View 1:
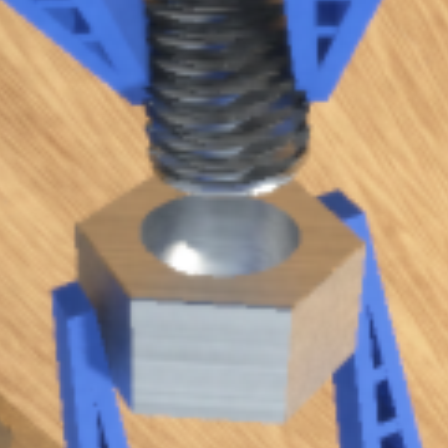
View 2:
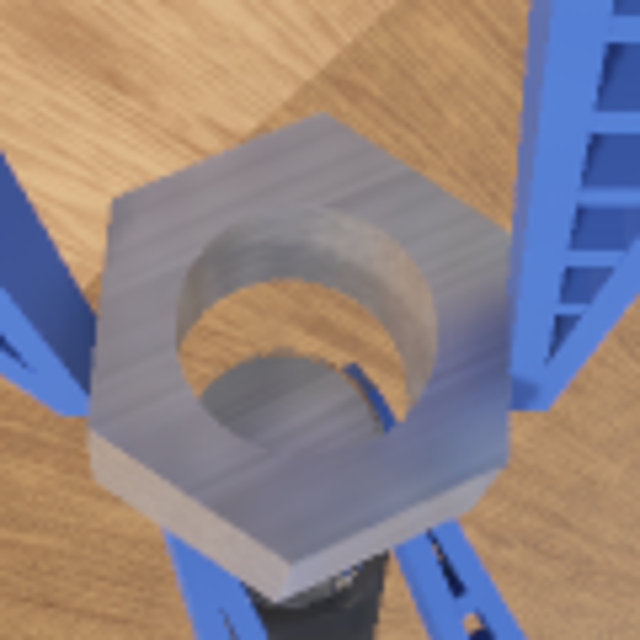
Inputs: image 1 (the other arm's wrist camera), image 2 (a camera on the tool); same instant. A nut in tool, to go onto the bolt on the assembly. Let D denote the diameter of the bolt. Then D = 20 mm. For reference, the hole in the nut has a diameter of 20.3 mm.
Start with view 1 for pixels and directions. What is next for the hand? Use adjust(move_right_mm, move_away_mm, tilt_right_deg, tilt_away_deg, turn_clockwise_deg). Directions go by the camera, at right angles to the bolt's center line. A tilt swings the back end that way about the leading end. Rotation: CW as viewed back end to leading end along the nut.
adjust(1.8, -1.6, 5, 2, 0)

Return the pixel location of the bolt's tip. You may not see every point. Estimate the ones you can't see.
(230,158)

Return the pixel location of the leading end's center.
(220,232)

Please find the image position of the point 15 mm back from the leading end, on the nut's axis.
(216,330)

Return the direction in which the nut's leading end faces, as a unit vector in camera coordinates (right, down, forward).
[0.08, -0.89, -0.45]

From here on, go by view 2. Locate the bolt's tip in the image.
(280,448)

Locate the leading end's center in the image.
(289,391)

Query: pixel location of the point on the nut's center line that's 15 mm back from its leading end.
(304,336)

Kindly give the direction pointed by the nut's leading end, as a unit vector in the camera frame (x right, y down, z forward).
[-0.18, 0.24, 0.95]

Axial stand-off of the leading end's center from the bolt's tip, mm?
11.3 mm

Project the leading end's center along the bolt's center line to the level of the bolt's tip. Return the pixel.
(292,426)

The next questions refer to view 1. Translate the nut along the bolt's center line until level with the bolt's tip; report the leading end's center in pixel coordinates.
(214,153)

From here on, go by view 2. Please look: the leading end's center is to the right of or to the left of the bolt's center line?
Right

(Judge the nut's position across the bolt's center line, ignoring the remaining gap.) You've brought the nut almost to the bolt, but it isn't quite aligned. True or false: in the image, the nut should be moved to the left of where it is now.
True
